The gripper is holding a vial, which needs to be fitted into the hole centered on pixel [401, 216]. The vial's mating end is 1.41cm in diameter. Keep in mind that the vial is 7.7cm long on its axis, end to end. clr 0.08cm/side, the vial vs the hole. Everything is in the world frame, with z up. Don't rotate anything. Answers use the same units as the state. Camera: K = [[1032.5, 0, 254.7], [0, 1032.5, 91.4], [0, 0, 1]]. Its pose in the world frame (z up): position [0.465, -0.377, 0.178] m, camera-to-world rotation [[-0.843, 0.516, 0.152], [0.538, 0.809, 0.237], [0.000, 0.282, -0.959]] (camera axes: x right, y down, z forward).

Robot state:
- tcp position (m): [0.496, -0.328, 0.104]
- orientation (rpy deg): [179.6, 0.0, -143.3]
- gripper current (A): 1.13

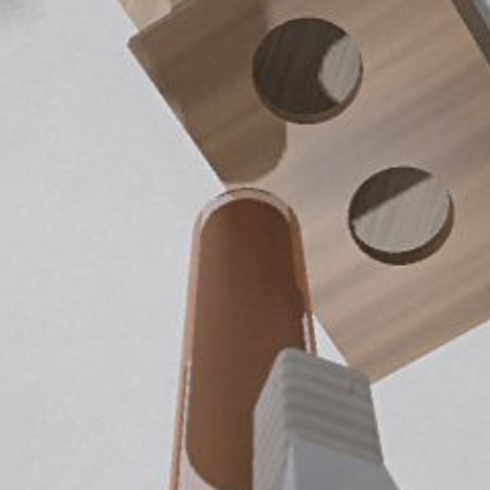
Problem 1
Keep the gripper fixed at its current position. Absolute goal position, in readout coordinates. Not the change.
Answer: [0.496, -0.328, 0.104]

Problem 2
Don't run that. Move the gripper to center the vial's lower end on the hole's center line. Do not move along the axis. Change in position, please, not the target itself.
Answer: [-0.016, 0.016, 0.000]
